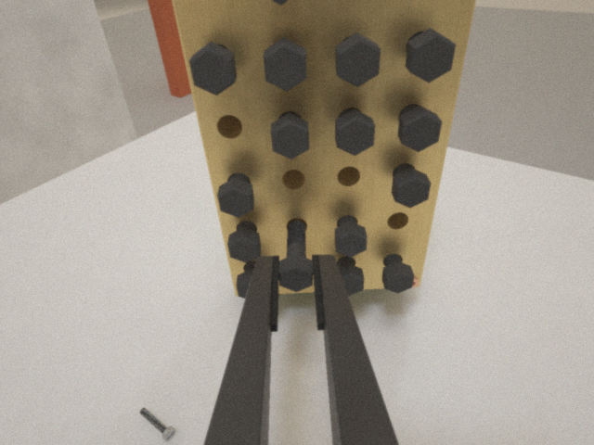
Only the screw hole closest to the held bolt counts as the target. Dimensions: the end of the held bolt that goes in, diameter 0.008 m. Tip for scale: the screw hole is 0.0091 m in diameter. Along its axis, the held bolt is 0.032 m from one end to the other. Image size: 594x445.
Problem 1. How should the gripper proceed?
It's lined up and straight, so guide it straight in.
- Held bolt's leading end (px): [296, 227]
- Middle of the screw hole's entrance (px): [296, 226]
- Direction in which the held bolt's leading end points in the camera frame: [0.00, -0.60, 0.80]
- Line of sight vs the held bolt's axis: 38 degrees
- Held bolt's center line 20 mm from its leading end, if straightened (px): [297, 259]
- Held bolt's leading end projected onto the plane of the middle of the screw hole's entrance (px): [296, 227]
